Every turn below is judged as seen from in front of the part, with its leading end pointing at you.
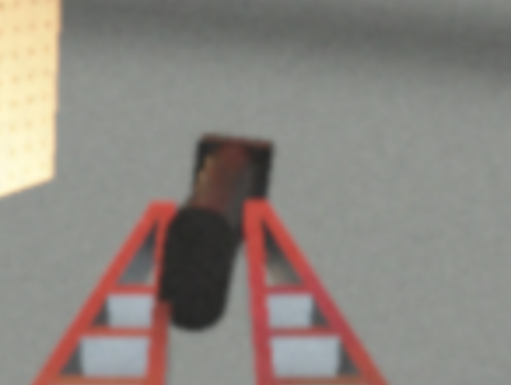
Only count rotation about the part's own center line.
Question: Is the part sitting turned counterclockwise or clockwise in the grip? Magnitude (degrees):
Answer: counterclockwise, 6.5°
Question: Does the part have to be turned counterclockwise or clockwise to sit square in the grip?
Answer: clockwise
